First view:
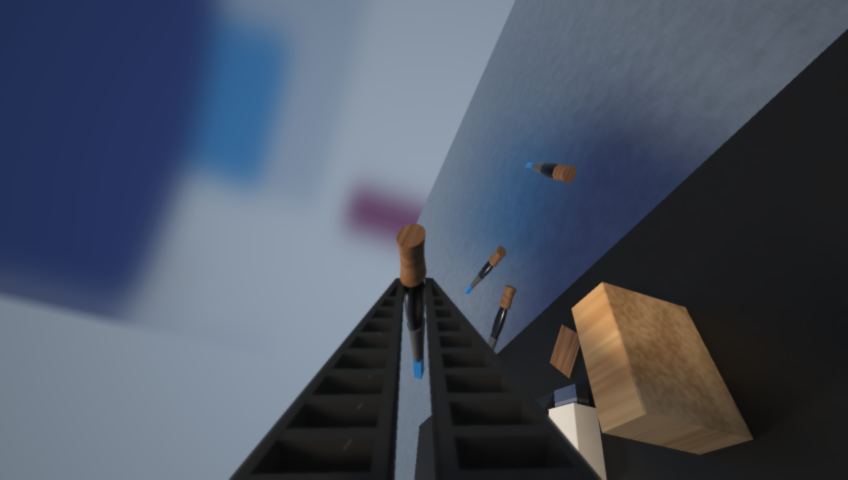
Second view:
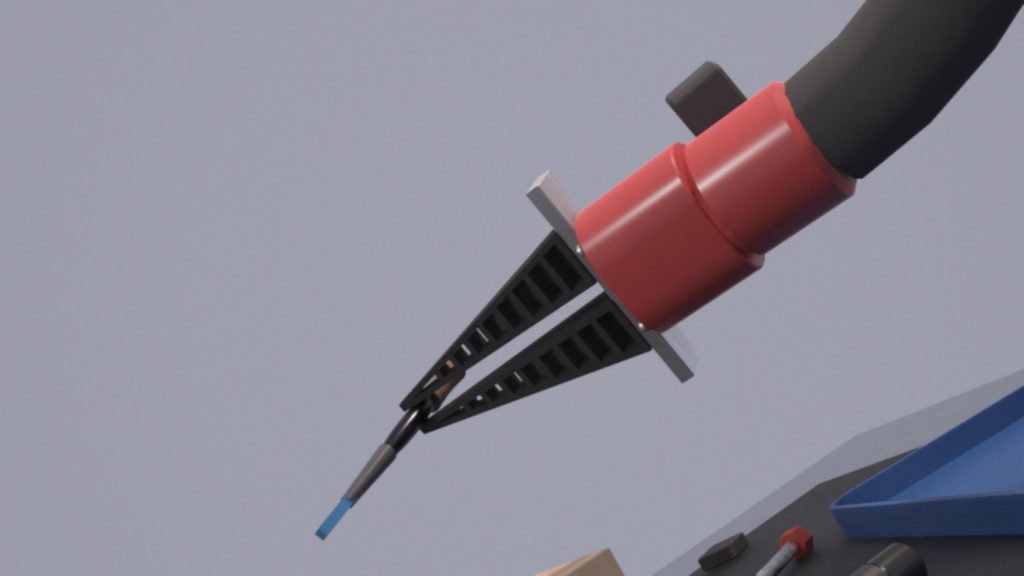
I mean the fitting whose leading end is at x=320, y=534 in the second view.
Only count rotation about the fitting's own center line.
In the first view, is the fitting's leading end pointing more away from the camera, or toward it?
away

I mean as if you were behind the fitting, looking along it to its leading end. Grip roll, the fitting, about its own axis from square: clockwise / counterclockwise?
clockwise
